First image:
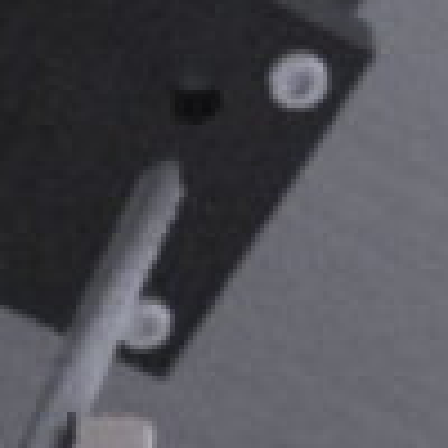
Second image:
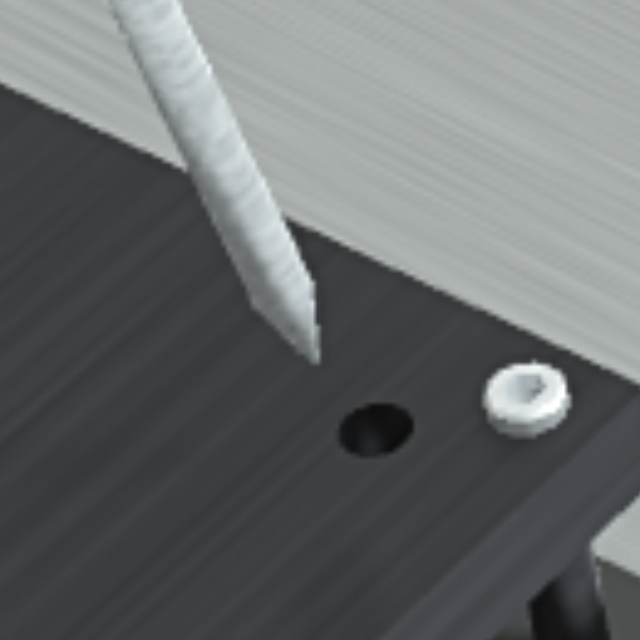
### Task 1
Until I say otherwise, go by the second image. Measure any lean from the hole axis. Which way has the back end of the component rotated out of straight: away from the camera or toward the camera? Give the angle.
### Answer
Away from the camera, 5°

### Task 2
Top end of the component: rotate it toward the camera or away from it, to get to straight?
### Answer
Toward

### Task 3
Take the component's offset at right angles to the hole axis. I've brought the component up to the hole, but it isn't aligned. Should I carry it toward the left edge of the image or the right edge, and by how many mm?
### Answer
The right edge, 2.8 mm

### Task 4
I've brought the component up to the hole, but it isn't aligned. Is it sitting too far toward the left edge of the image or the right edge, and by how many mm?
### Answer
The left edge, 2.8 mm

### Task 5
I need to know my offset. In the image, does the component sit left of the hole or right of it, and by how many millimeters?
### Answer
Left of it, 2.8 mm

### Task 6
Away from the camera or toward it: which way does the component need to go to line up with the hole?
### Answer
away

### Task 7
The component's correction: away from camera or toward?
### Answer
Away from the camera.

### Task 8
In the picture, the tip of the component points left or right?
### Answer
right

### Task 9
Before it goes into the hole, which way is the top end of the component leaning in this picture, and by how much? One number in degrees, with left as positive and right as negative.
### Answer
10°

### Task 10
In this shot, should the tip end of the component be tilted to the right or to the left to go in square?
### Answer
It should be tilted to the left.
